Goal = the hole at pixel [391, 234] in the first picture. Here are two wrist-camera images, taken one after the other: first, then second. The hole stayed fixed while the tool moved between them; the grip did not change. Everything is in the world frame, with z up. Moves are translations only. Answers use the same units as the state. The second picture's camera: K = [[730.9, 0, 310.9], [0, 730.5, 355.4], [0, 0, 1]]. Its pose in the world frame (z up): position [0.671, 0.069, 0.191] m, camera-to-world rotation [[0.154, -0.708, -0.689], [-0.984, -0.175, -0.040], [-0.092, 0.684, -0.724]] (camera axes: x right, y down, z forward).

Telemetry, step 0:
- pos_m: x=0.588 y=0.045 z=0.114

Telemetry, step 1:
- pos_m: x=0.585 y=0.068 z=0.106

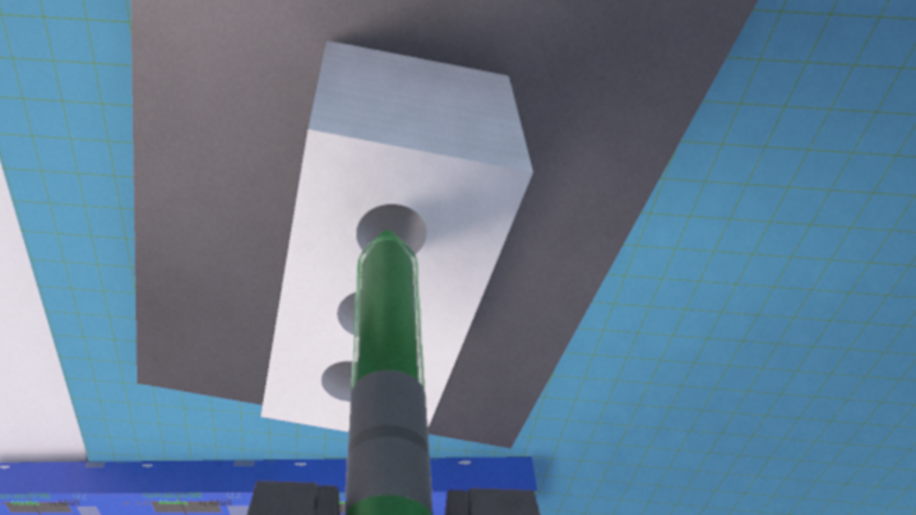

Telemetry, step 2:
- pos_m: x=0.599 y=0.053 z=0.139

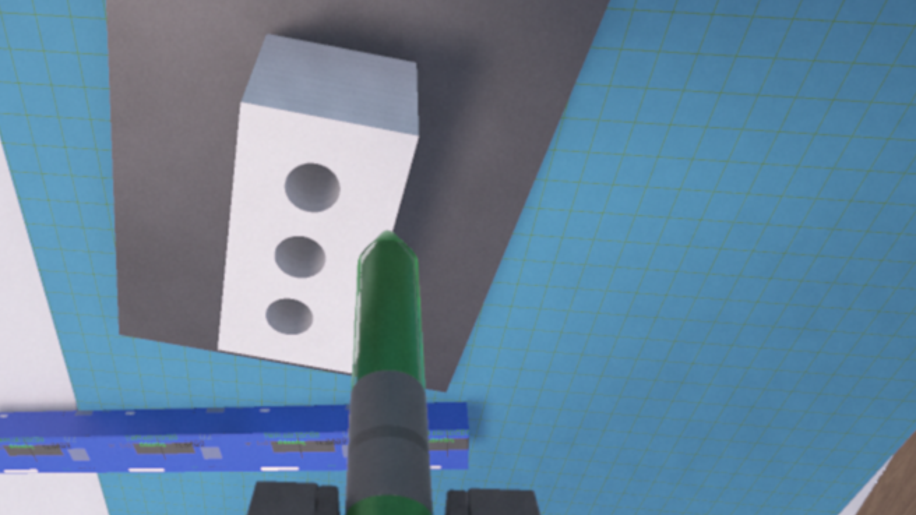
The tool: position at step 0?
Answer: x=0.588 y=0.045 z=0.114

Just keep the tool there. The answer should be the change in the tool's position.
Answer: x=0.000 y=0.000 z=0.000
